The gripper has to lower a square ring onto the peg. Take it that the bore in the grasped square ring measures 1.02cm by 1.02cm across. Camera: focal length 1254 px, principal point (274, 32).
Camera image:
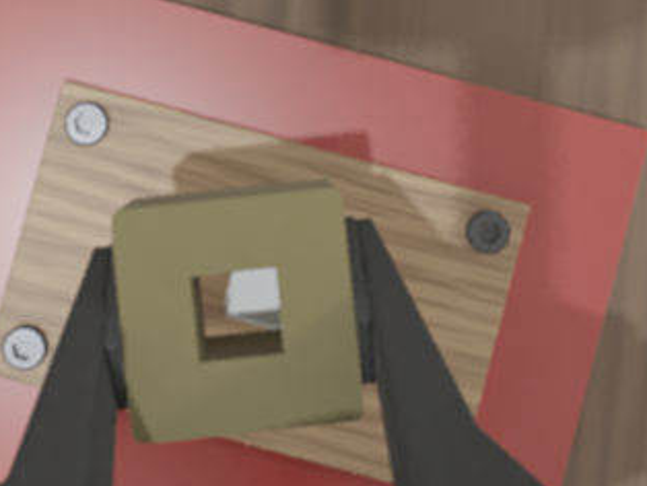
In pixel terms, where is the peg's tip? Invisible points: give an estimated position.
(260, 293)
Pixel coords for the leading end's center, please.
(240, 293)
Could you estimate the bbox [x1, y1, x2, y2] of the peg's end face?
[227, 260, 294, 327]
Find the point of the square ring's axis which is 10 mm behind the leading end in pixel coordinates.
(238, 306)
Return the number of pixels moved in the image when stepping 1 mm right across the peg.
7.4
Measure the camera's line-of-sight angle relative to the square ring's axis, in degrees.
9
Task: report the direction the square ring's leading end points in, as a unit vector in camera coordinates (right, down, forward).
[0.00, 0.04, 1.00]
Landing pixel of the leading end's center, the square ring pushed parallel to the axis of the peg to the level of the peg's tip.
(241, 287)
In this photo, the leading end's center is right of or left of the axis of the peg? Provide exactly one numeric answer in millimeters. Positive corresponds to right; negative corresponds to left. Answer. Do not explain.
-2.7
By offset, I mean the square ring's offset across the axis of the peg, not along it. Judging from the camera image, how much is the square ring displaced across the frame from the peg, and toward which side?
2.7 mm toward the left
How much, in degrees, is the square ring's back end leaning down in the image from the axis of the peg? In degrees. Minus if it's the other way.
0
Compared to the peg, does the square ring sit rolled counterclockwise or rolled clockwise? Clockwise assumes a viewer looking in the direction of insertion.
Counterclockwise
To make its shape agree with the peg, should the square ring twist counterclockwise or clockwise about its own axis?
Clockwise
